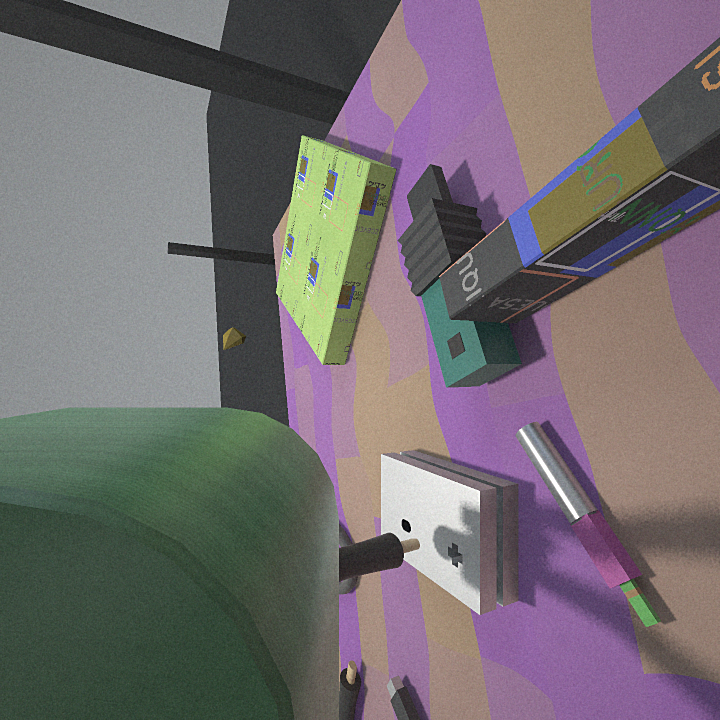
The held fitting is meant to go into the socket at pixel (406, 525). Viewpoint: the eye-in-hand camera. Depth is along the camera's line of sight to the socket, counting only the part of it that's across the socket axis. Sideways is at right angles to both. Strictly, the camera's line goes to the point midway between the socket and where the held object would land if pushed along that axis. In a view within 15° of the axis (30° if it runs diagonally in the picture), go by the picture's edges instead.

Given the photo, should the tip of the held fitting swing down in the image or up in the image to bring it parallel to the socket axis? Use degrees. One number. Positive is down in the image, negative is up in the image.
1
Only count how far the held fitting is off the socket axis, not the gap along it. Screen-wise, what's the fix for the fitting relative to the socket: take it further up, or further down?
Take it further up on the screen.
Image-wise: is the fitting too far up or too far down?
Too far down
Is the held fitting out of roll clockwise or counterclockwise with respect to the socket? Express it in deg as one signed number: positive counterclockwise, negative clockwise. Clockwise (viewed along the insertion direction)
21
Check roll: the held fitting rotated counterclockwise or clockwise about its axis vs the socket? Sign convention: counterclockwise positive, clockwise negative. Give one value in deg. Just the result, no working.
21
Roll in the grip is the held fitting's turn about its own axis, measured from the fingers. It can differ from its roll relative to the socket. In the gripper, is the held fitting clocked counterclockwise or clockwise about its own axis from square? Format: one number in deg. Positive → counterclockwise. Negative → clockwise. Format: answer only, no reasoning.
21
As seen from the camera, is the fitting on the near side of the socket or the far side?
near
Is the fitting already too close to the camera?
Yes
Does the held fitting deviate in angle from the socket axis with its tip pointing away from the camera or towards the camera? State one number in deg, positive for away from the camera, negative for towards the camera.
2
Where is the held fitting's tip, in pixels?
[415, 543]
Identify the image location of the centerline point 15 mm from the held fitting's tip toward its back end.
[379, 553]
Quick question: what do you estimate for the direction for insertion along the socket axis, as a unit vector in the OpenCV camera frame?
[0.88, 0.00, 0.47]
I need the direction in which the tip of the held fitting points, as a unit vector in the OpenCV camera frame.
[0.86, 0.00, 0.51]
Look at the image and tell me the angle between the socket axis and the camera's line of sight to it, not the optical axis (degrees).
58
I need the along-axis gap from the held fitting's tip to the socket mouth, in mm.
8
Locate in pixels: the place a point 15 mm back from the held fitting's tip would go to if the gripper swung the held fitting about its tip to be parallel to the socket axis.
[378, 552]
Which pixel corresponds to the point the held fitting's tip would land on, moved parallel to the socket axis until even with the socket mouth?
[432, 539]
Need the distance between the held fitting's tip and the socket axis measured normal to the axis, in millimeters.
17
